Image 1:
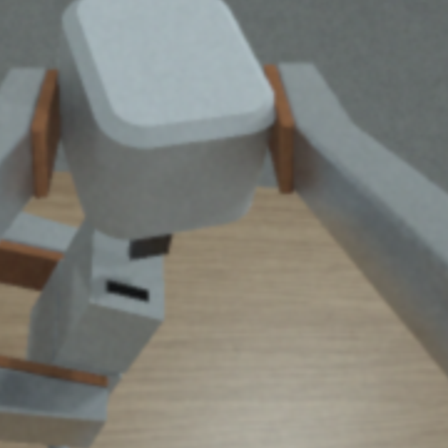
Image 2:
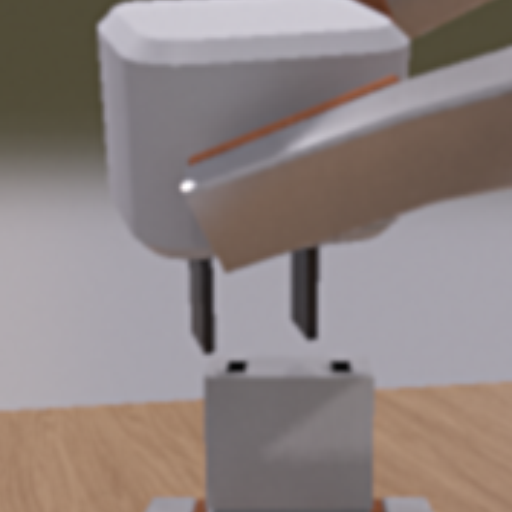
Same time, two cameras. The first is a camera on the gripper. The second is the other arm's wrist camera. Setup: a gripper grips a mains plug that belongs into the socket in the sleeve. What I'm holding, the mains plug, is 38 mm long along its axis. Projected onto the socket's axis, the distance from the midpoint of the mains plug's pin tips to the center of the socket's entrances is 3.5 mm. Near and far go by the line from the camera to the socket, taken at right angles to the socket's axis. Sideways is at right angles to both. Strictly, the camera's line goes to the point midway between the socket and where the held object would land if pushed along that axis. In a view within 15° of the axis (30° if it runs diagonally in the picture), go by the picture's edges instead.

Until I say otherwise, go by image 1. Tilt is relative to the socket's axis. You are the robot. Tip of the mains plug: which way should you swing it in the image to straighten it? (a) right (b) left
b
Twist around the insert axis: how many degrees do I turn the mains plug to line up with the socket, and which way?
17°, clockwise
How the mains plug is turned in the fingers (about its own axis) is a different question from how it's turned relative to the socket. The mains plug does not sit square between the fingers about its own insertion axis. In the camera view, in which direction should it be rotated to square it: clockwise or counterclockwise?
Clockwise
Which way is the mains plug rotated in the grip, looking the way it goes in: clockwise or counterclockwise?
counterclockwise
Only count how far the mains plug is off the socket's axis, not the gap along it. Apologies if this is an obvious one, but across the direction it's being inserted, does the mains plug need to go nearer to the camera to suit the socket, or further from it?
nearer
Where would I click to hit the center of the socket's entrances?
x=128, y=257
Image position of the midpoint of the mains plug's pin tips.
x=136, y=223
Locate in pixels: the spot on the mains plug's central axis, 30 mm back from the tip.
x=161, y=90
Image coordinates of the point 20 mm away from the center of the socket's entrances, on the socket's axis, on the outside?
x=178, y=180
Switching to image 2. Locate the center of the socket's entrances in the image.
x=289, y=366
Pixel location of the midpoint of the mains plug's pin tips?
x=254, y=338
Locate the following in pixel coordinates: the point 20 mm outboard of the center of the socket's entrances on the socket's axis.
x=288, y=199
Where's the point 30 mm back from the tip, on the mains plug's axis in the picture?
x=250, y=89
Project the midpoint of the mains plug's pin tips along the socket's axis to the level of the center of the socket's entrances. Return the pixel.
x=254, y=366
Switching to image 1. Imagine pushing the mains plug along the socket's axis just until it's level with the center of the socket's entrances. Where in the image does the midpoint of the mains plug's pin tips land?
x=128, y=235
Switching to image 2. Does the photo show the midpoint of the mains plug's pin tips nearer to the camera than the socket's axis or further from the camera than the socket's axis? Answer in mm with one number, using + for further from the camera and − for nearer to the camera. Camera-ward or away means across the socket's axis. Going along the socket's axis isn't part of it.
-0.1
